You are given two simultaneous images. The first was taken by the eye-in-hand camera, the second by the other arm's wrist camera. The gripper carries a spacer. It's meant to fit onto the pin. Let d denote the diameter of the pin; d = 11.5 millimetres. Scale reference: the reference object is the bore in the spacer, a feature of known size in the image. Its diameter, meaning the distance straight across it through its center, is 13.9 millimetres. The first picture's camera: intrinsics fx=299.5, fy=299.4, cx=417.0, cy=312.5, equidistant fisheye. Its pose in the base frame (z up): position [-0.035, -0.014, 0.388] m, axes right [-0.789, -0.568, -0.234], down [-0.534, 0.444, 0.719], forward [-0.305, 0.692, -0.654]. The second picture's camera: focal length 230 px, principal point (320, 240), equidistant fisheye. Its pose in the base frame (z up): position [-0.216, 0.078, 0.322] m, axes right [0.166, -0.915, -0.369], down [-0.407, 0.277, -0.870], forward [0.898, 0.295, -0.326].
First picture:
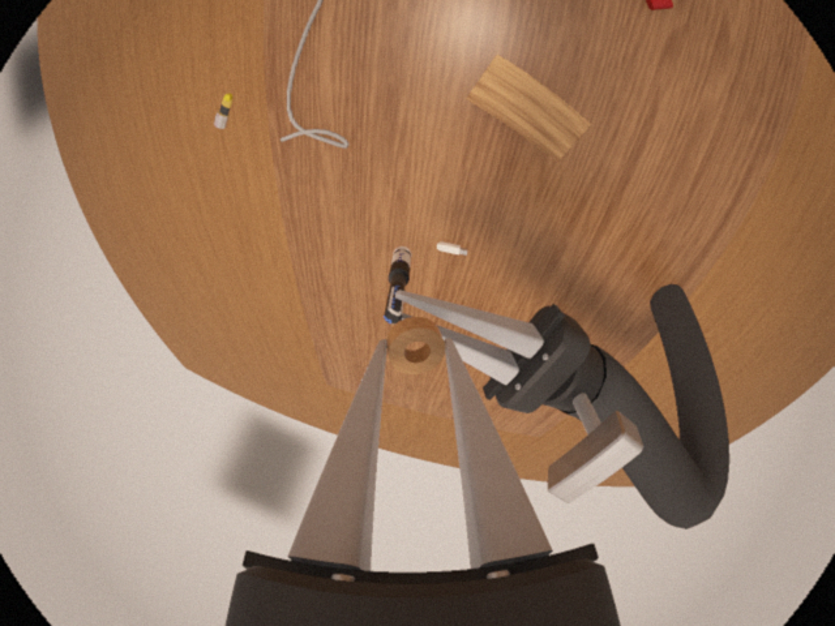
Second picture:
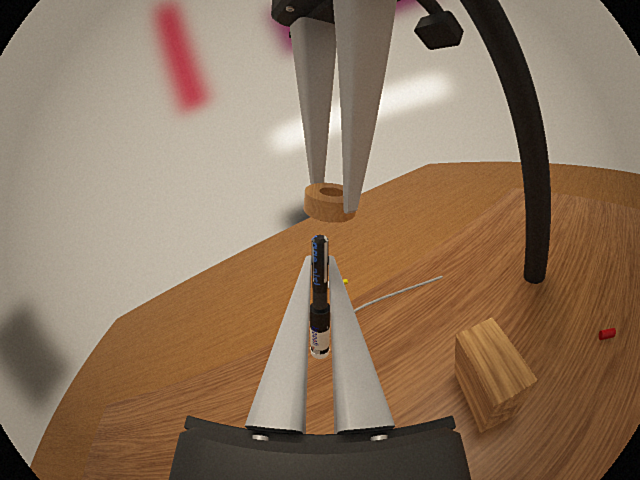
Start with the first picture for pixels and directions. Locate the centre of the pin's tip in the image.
(392, 318)
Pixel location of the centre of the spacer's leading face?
(413, 340)
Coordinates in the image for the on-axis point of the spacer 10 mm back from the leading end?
(416, 350)
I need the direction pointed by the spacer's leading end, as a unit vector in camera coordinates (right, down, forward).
[-0.17, -0.49, 0.85]
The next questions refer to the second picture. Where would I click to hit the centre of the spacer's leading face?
(329, 210)
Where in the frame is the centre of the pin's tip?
(319, 236)
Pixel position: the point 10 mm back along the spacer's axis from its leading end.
(331, 194)
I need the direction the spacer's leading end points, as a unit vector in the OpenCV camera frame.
[-0.08, 0.83, 0.54]
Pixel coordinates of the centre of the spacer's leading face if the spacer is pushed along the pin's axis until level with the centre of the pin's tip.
(329, 244)
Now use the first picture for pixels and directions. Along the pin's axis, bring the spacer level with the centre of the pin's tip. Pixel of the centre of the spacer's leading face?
(414, 319)
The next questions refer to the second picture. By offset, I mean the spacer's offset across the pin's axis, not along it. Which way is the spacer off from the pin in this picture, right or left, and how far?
Right, 5.8 mm
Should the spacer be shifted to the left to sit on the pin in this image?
Yes
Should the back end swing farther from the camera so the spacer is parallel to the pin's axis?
Yes
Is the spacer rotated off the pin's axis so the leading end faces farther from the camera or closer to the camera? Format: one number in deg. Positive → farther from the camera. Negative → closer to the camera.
+9
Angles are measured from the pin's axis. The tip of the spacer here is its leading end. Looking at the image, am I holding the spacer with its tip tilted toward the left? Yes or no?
Yes
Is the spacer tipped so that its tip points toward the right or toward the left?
Its tip points toward the left.
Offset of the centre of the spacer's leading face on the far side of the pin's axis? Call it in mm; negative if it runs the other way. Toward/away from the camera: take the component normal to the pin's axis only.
-11.8
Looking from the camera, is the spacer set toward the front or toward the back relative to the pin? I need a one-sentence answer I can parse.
It is set toward the front.
